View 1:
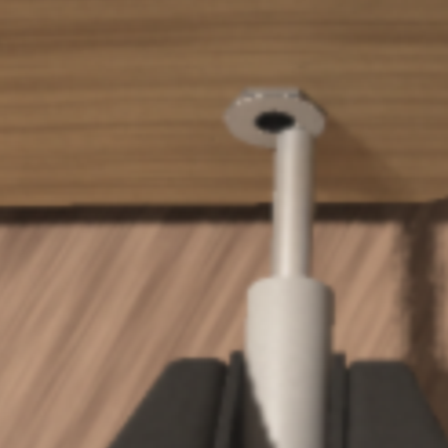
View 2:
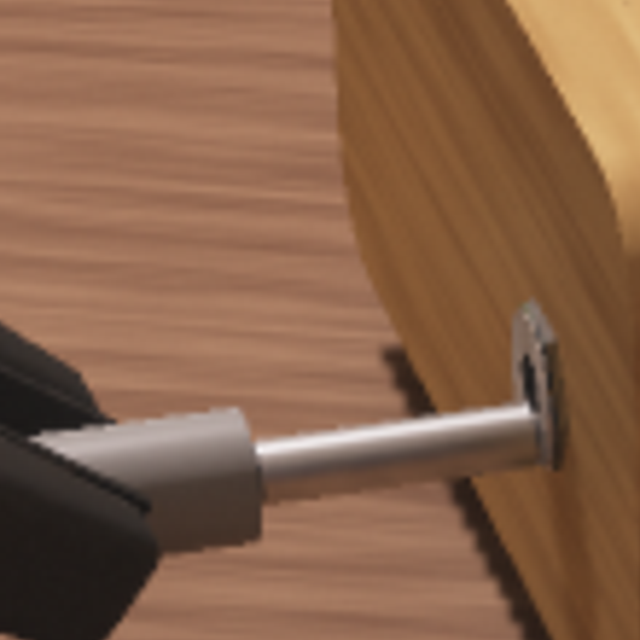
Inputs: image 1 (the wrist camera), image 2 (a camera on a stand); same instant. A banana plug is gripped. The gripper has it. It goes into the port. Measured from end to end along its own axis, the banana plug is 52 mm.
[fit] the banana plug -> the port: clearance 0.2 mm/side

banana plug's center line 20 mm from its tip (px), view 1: (290, 313)
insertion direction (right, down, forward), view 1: [0.00, -0.92, 0.40]
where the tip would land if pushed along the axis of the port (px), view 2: (540, 433)
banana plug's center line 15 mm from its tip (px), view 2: (295, 468)
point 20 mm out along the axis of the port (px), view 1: (267, 302)
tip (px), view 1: (296, 134)
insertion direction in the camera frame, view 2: [0.93, -0.16, 0.32]
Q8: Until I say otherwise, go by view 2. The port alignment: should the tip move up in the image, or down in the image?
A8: up
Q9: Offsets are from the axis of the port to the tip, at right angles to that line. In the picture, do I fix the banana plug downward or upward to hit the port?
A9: Fix it upward in the picture.
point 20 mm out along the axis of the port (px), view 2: (206, 433)
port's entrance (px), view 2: (531, 387)
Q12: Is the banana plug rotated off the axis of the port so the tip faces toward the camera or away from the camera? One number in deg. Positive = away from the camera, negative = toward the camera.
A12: 0
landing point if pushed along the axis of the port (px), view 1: (296, 133)
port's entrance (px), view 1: (274, 122)
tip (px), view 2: (538, 434)
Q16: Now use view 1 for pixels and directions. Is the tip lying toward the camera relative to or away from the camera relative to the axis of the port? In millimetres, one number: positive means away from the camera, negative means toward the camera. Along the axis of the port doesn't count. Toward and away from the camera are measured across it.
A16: 2
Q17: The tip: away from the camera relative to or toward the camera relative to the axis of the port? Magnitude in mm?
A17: 2 mm away
